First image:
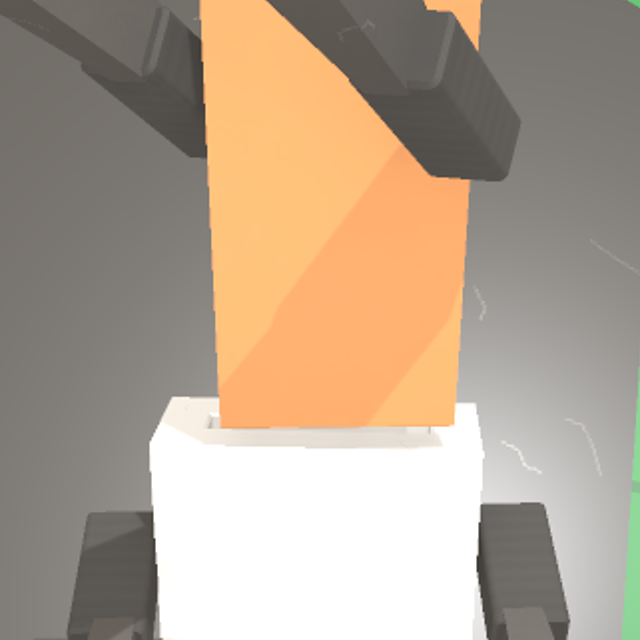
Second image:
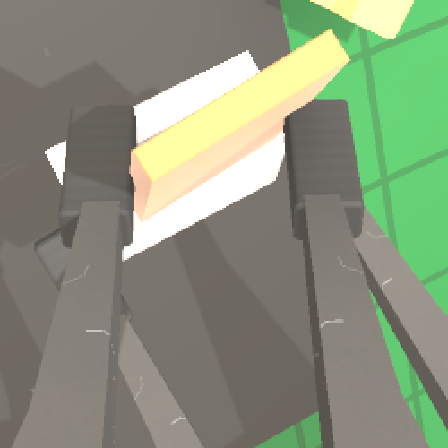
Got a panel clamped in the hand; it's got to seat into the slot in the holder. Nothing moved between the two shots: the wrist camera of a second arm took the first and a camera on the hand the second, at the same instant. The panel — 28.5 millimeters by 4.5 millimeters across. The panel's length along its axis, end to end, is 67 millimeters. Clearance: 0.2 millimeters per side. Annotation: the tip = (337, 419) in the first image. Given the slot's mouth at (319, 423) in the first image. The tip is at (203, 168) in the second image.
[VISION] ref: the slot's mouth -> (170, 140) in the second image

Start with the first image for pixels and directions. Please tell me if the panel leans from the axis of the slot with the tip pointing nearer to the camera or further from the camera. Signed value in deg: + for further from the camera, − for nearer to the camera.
6.8
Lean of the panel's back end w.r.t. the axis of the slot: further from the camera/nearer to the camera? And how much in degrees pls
Nearer, 6.8°
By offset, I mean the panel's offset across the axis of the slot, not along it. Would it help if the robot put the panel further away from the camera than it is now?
Yes
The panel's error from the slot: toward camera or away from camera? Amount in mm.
Toward camera, 8.2 mm.
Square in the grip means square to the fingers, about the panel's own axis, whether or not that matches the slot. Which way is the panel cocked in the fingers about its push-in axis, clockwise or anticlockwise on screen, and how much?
anticlockwise, 30.9°
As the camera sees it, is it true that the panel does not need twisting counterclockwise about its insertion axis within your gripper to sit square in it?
Yes
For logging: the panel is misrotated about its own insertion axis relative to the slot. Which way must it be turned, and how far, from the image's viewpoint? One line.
clockwise 4.8 degrees
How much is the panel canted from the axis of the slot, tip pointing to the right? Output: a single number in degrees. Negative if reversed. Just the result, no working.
0.1
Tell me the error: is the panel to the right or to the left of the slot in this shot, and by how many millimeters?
To the right, 2.2 millimeters
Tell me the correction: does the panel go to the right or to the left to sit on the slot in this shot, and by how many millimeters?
To the left, 2.2 millimeters
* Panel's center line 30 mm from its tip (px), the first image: (339, 178)
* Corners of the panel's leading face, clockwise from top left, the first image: (221, 412), (449, 409), (454, 426), (220, 429)
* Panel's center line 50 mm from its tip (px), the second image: (229, 125)
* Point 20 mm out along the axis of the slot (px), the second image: (168, 111)
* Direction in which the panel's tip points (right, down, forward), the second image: [-0.14, 0.21, 0.97]
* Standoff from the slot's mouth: 3.6 mm
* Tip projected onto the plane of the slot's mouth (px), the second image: (203, 172)
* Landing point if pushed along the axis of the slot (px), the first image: (336, 446)
